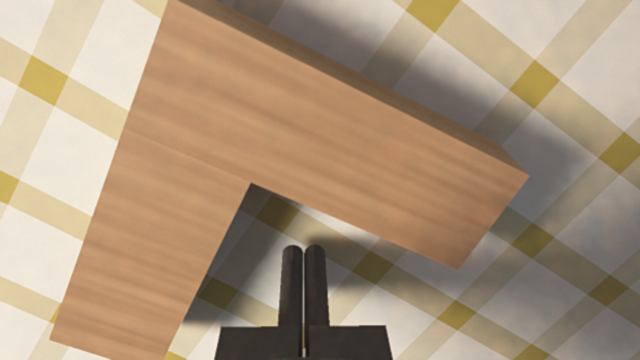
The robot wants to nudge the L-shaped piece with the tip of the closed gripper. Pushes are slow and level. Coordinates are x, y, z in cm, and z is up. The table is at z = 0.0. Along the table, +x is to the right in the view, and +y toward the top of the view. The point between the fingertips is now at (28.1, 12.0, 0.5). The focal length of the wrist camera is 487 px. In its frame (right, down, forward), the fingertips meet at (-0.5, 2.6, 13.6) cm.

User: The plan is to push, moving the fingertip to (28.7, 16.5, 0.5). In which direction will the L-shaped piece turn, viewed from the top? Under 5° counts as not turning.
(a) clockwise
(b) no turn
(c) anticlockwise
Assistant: c

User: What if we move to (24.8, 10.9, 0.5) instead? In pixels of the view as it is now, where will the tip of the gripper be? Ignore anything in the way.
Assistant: (186, 305)
